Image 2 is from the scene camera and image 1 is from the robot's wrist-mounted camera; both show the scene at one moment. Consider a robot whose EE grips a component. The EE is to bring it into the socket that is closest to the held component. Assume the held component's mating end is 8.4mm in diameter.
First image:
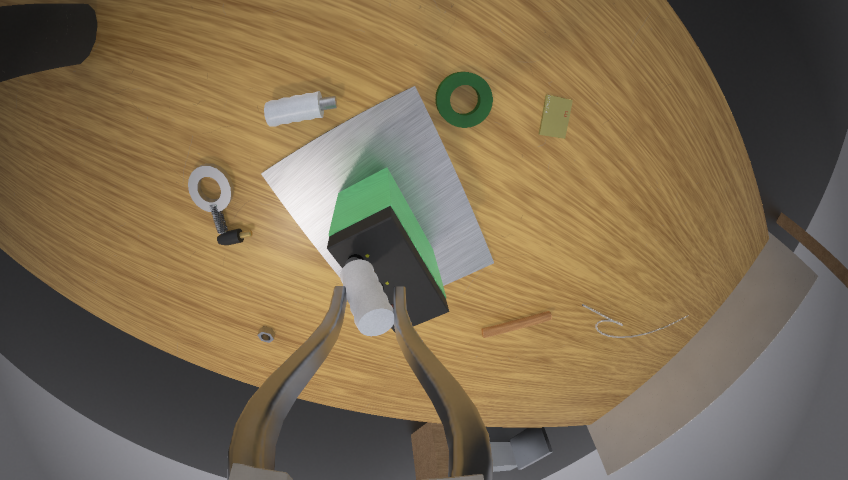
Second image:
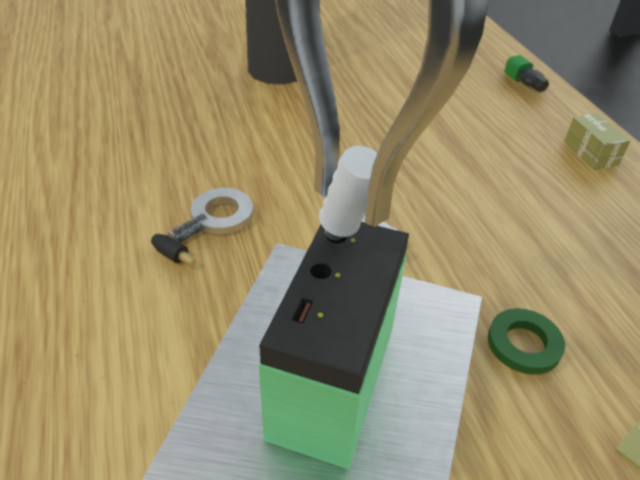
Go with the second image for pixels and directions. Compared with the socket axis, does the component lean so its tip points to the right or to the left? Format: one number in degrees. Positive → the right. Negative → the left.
-12

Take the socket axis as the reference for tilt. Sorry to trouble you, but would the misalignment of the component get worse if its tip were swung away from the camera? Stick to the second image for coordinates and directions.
Yes

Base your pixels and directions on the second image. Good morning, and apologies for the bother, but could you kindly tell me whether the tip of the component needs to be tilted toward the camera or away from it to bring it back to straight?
Toward
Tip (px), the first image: (352, 263)
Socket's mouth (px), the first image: (355, 260)
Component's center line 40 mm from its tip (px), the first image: (372, 312)
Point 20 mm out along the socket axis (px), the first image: (354, 284)
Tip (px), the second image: (334, 232)
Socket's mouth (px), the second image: (337, 236)
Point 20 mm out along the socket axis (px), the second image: (339, 202)
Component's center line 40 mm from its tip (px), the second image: (359, 173)
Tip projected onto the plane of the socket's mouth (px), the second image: (333, 235)
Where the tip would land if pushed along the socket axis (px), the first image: (353, 261)

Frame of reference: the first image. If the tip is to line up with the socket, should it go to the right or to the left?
Right

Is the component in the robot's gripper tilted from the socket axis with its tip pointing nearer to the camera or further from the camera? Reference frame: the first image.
Further

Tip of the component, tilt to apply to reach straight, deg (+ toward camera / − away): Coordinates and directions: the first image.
3°
